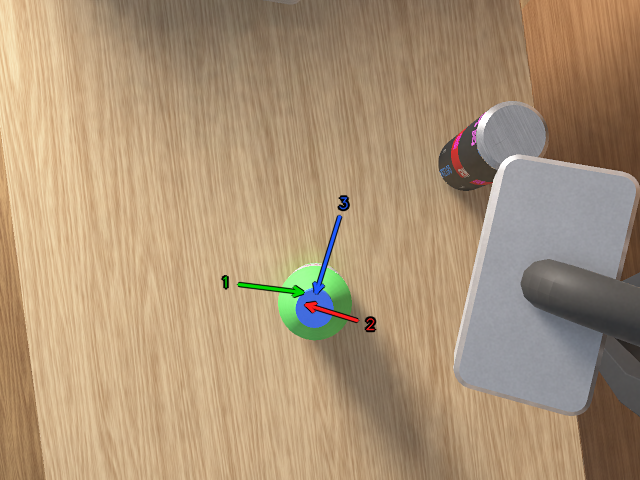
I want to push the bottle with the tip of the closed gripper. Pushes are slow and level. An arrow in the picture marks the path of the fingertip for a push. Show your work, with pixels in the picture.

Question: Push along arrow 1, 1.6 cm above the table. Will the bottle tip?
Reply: Center of mass: [315, 298]
Path: [239, 284] to [302, 292]
The push is 1.6 cm up, and the edge of the base is 3.0 cm past the center of mass.
Tipping takes table friction over about 1.9, and most tables have less.
Answer: No.
